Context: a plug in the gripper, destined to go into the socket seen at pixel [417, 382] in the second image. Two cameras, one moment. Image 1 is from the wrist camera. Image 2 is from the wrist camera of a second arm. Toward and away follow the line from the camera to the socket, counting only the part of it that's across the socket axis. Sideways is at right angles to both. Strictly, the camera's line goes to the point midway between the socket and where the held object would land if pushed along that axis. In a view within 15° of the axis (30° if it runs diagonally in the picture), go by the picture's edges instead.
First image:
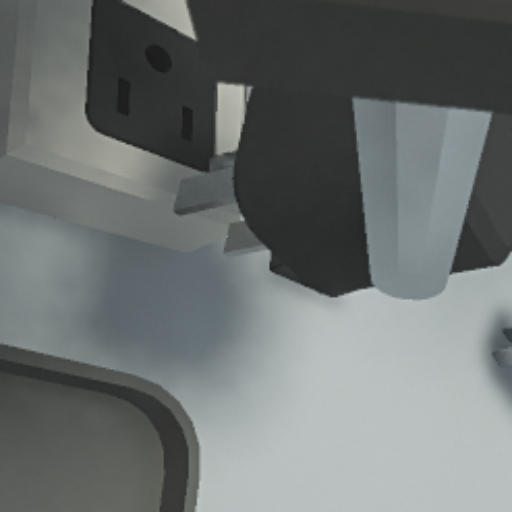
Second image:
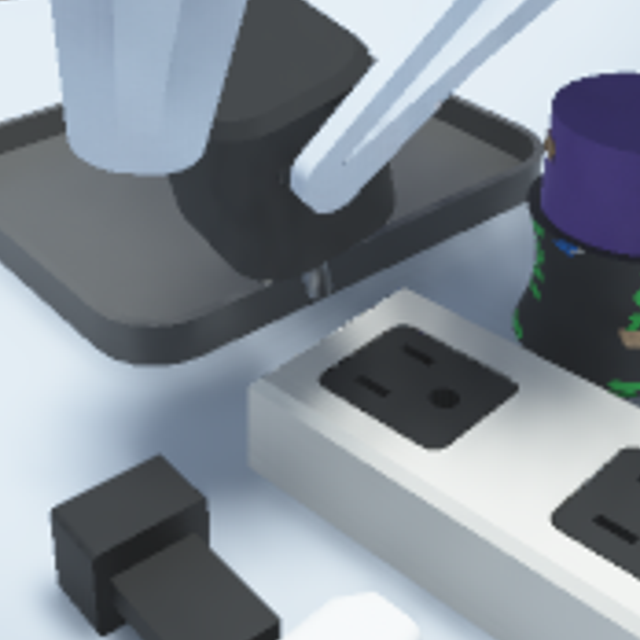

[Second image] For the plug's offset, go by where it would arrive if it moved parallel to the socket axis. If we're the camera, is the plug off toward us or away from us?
away from us
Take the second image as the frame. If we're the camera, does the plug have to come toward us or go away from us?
toward us
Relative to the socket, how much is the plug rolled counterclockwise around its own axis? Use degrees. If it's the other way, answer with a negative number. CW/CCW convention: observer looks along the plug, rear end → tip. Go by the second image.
-15
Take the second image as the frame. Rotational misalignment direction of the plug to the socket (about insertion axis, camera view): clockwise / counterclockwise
clockwise
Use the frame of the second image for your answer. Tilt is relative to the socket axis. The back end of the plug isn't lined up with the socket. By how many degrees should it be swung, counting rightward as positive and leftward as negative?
+10°
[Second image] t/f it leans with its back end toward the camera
true
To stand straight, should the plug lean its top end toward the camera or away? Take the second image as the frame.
away
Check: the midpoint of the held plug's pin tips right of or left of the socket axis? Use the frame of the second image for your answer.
left
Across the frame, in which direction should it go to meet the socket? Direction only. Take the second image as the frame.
right
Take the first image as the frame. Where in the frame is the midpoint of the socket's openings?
(157, 86)
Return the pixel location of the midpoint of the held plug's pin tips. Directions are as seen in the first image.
(209, 196)
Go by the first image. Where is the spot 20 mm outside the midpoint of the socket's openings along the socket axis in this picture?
(222, 41)
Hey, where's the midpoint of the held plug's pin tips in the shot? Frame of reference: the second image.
(302, 274)
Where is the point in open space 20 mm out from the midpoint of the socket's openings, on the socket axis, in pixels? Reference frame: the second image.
(424, 290)
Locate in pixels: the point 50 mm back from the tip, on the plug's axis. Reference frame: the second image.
(247, 56)
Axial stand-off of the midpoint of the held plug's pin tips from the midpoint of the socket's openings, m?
0.013 m
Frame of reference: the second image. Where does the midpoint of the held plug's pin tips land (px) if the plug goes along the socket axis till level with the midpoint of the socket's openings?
(301, 329)
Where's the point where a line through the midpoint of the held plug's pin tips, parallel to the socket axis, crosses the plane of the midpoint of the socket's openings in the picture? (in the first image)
(168, 216)
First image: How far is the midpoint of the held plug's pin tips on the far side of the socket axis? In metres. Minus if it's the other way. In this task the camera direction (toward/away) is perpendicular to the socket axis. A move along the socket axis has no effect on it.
-0.016
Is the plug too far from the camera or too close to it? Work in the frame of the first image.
Too close to the camera, by 16 mm.
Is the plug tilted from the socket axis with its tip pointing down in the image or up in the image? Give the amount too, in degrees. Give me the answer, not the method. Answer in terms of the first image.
up, 11°
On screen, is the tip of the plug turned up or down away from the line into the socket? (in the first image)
up
